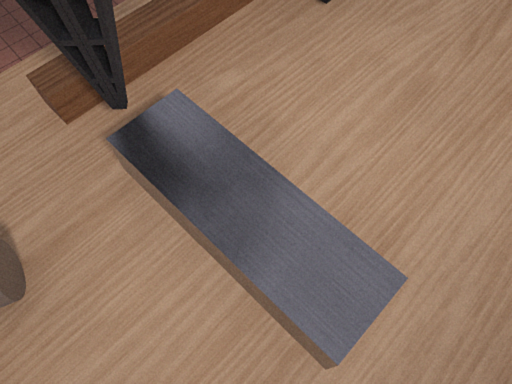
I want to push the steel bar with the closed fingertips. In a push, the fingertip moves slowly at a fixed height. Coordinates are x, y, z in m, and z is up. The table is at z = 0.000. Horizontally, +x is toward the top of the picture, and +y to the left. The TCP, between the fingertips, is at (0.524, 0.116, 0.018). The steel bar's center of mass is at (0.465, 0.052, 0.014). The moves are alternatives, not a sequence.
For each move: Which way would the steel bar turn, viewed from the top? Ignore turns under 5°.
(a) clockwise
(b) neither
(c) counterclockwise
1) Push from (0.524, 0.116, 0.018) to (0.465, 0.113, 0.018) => c
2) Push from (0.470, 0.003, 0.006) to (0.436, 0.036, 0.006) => a
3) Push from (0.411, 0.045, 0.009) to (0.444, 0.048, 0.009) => c
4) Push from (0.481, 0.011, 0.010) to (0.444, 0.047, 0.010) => a
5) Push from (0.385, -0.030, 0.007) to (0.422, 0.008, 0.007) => b
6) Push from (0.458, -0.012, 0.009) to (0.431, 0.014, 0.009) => a
